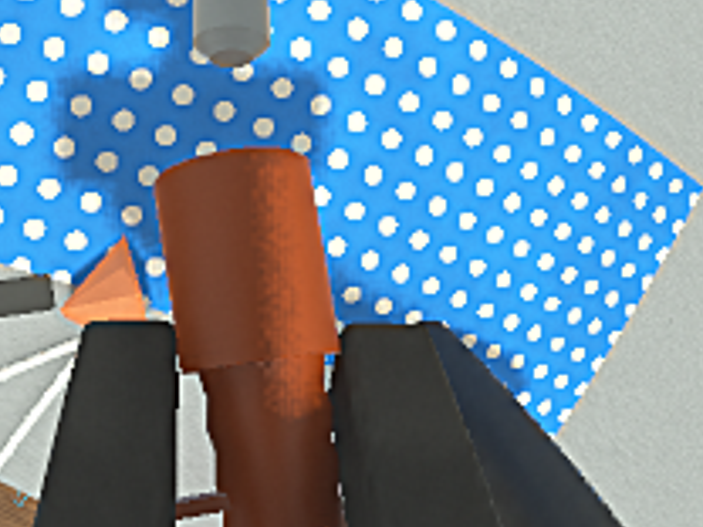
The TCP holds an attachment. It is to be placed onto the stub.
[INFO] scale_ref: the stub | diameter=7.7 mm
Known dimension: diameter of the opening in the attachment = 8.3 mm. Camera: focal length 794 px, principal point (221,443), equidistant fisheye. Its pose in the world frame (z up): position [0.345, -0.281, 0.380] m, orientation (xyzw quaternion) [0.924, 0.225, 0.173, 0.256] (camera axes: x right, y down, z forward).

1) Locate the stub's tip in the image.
(231,58)

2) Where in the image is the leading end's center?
(230,171)

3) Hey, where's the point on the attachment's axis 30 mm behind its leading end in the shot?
(278,480)

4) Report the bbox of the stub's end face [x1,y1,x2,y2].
[210, 49, 252, 68]

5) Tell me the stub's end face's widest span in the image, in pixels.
43 px

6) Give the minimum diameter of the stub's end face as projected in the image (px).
19 px

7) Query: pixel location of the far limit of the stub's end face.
(231,68)

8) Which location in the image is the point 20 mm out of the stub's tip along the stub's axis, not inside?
(231,251)

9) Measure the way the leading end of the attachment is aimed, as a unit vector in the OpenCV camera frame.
[-0.15, -0.99, -0.06]

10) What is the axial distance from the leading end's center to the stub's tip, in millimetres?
12 mm

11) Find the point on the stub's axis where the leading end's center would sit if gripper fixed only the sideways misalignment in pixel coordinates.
(231,166)

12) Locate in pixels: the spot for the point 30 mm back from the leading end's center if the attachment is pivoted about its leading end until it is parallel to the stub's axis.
(230,485)

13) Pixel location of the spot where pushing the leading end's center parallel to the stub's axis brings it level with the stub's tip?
(230,66)

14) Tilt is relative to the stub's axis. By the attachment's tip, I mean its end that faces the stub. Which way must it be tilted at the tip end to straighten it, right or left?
right

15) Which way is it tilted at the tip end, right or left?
left

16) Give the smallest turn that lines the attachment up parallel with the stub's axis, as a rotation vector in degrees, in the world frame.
[1, -5, -8]

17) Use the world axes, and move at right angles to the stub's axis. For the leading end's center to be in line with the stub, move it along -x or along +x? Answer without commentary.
-x

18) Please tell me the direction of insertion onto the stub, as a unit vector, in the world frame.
[-0.33, 0.77, -0.55]

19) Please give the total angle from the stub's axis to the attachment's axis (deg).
9.3°
